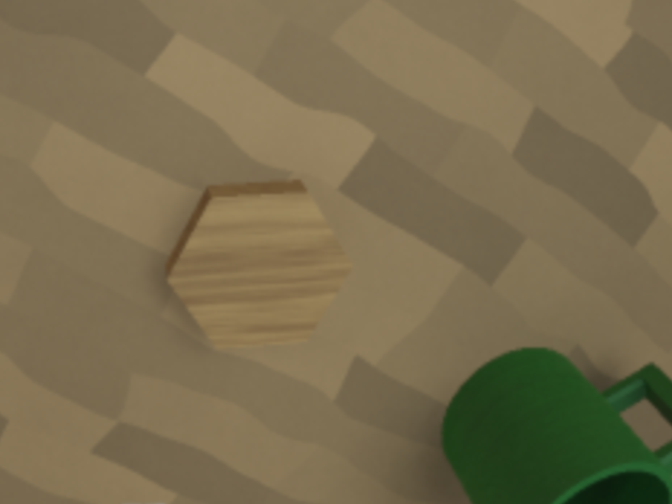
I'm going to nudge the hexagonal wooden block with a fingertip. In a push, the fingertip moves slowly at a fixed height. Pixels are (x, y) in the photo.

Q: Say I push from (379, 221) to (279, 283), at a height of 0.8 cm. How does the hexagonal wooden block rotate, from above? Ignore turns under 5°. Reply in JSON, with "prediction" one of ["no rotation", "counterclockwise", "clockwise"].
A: {"prediction": "clockwise"}
